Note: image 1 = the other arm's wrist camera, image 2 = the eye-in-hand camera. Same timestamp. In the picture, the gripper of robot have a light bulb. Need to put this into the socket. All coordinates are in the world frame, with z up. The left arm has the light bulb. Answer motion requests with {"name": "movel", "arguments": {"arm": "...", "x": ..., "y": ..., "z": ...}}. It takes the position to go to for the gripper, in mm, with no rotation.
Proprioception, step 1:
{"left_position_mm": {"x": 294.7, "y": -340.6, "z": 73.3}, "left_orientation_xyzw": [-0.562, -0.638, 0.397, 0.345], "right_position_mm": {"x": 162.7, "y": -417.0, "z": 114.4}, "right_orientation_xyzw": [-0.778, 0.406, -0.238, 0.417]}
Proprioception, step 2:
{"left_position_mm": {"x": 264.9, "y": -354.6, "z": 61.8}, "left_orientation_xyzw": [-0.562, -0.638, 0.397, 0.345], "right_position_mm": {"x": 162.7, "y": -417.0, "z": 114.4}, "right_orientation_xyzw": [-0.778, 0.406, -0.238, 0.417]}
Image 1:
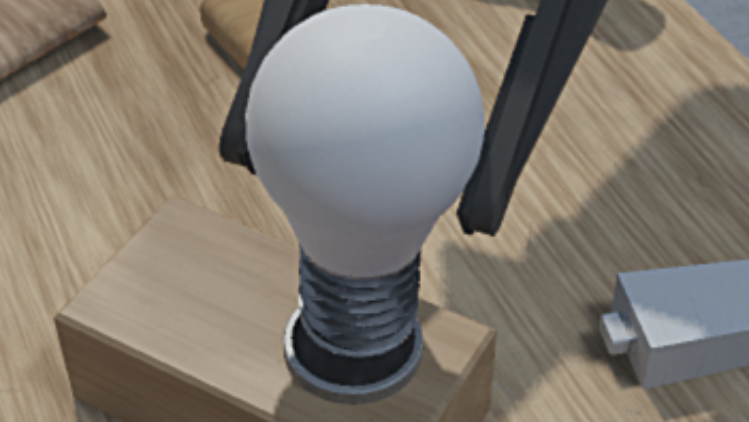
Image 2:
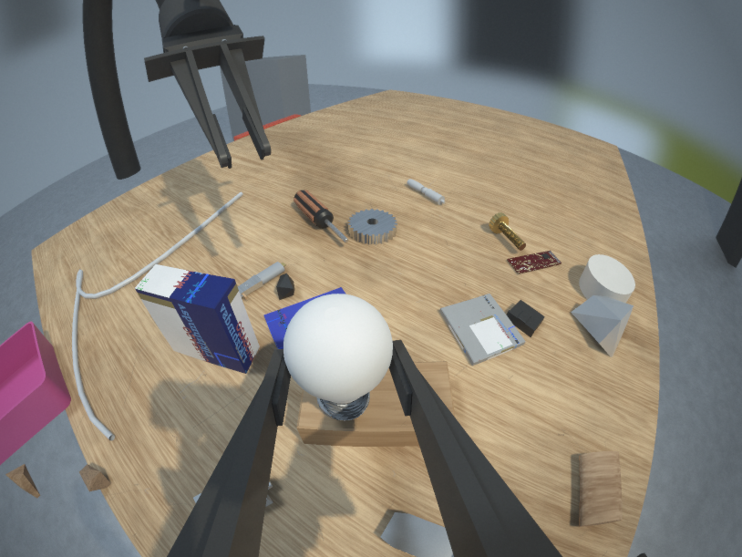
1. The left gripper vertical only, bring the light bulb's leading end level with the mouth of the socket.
{"name": "movel", "arguments": {"arm": "left", "x": 264.9, "y": -354.6, "z": 60.7}}
